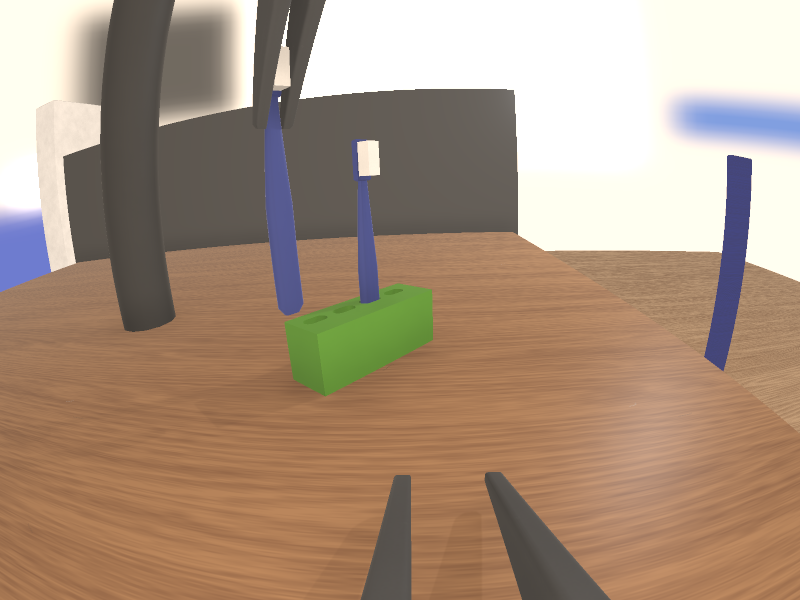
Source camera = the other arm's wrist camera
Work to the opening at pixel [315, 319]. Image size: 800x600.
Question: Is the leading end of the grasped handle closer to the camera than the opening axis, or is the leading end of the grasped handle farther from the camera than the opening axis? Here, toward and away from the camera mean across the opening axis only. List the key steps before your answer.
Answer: Bottom at x=292, y=312, opening at x=315, y=319
Gap along the axis ≈ 11.8 mm
Pushed straight in, it lands at x=295, y=333
Its miss has a component of 11.4 px closer to the camera
Scale that way ≈ 0.61 px/mm
Offset = 11.4 / 0.61 = 18.7 mm
So: closer
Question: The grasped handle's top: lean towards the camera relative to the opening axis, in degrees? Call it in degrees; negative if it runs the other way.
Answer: -1
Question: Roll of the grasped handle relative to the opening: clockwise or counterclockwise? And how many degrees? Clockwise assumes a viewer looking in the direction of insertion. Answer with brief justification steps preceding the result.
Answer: Across its bottom, its midline runs from x=285, y=315 to x=299, y=310
Matched to the opening, that would run from x=285, y=315 to x=298, y=310
So it's rolled about 1° clockwise
So: clockwise, 1°
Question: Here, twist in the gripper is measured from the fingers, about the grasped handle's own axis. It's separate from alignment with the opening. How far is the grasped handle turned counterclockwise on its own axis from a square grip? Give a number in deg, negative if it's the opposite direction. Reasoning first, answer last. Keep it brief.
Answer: Across its bottom, its midline runs from x=285, y=315 to x=299, y=310
Square in the fingers, that would run from x=285, y=315 to x=299, y=310
So it's rolled about 0°
So: 0
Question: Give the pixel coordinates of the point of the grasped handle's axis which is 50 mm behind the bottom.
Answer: x=280, y=217
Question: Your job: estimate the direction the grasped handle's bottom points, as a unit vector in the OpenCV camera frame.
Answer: [0.06, 0.96, 0.29]
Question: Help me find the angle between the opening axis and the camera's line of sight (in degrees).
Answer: 71°
